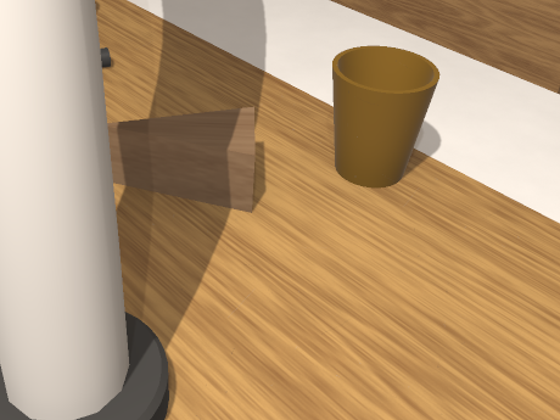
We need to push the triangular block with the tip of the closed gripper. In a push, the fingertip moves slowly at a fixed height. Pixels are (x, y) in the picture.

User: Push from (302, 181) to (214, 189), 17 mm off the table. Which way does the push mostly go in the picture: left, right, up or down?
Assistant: left

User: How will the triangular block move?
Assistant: It slides, and turns clockwise by about 35° (seen from above).
